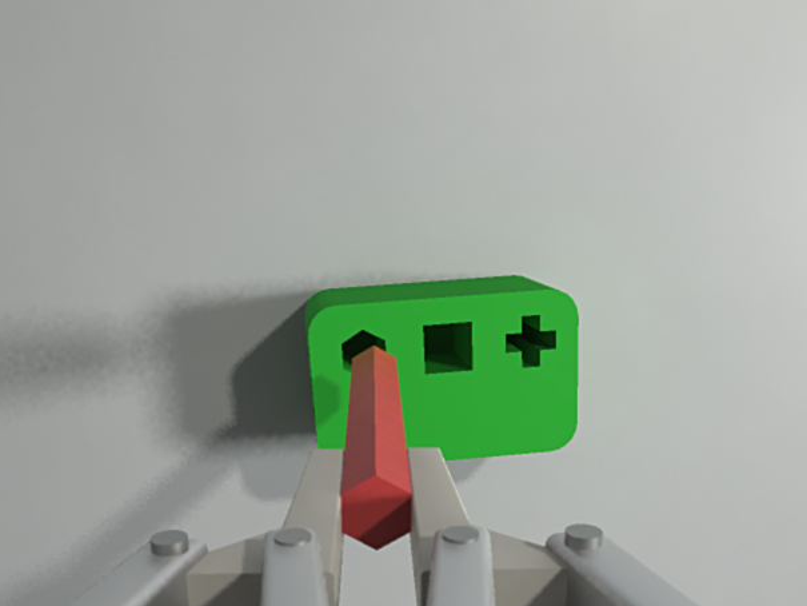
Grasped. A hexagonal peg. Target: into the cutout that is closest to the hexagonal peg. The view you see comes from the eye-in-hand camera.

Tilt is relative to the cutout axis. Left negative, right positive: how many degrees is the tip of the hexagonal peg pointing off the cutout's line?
5°

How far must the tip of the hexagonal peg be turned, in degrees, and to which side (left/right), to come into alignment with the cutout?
5 degrees, left

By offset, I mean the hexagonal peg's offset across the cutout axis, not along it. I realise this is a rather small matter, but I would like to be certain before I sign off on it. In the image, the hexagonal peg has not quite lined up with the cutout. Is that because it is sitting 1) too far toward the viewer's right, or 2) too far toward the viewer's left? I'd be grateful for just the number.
1

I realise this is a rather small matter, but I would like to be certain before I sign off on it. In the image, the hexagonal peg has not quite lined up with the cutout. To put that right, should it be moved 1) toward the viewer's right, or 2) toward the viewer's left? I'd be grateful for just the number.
2

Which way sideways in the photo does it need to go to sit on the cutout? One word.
left

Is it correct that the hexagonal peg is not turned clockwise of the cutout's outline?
No

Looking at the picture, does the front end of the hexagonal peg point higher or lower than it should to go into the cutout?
higher
